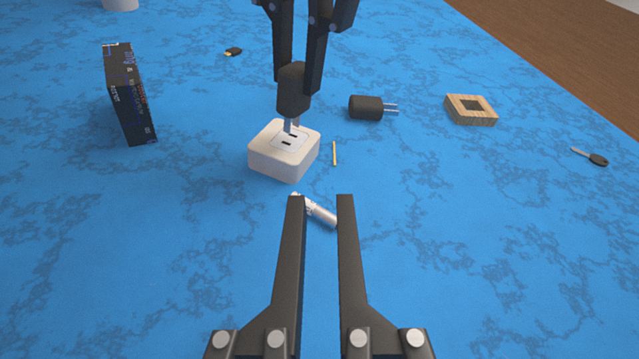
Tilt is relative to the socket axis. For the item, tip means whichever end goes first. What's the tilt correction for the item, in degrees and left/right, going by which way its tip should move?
2° right
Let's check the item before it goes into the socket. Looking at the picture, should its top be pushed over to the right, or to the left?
Left
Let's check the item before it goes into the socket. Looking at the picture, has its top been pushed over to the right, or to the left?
Right
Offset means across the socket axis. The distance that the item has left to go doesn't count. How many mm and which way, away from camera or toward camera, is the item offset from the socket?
6 mm toward the camera.
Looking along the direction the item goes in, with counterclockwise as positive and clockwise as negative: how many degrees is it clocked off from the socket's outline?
-9°
